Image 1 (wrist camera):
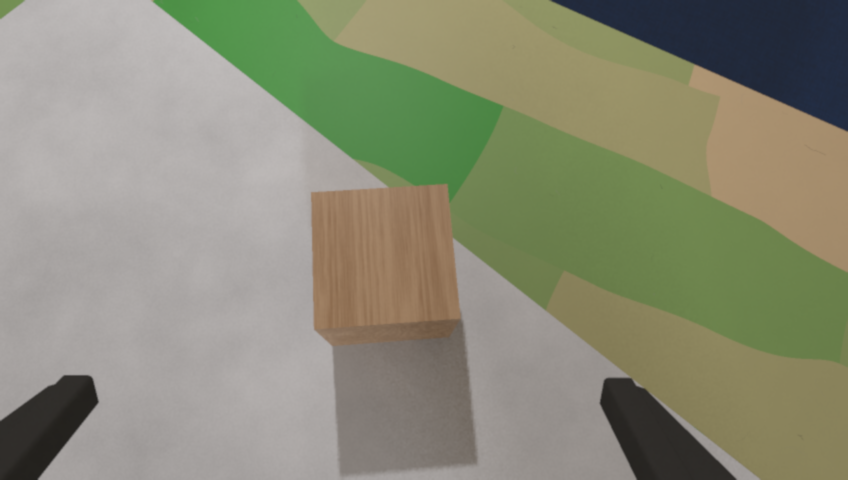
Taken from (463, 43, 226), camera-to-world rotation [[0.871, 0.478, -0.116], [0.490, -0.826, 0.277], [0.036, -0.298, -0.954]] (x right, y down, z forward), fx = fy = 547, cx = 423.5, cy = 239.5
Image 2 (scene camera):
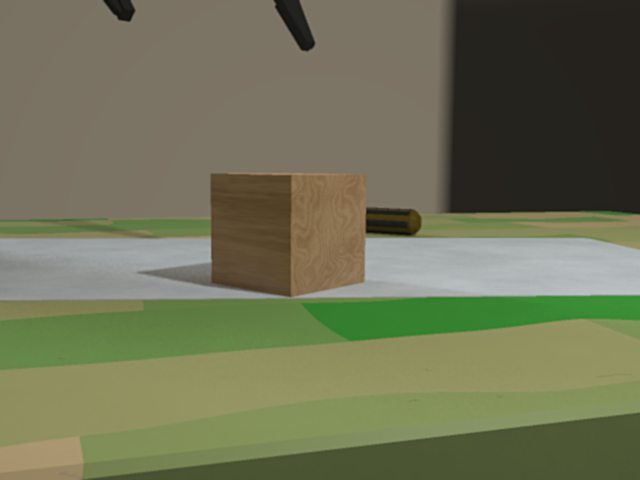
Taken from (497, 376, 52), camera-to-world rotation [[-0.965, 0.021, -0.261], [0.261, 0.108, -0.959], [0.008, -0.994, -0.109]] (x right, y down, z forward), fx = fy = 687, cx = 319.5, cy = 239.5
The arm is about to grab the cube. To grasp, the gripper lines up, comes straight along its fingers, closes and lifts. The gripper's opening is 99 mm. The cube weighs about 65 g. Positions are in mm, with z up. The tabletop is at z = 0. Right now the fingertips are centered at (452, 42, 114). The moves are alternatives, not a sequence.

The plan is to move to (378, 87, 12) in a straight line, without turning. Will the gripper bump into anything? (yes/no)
yes

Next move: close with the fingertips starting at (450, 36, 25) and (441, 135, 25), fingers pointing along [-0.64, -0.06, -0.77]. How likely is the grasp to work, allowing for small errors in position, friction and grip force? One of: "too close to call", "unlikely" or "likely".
unlikely

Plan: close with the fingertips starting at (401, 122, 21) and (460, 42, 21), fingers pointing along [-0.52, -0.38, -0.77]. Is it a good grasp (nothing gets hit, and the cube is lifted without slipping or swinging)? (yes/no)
yes

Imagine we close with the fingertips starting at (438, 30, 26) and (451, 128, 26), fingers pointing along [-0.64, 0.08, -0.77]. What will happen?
It slips out as the fingers close.

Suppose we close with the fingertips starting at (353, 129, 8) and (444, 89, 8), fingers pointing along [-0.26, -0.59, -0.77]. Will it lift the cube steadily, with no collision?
No.

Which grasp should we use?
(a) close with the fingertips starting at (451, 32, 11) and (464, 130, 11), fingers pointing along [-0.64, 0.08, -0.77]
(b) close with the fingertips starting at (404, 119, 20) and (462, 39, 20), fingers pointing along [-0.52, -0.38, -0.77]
(b)

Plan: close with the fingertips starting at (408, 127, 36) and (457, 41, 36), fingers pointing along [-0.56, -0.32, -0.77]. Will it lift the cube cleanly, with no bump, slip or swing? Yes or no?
Yes

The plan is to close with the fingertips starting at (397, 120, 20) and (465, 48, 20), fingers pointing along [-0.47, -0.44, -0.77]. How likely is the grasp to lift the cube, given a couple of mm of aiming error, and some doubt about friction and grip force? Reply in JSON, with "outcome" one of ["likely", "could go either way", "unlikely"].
{"outcome": "likely"}

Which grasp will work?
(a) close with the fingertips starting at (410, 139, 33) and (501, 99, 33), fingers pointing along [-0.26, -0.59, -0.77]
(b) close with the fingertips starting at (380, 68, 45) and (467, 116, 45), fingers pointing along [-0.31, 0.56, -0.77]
(b)

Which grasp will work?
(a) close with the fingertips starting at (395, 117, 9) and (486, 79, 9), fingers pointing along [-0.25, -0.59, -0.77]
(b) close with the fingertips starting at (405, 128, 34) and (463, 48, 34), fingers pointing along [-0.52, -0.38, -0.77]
(b)
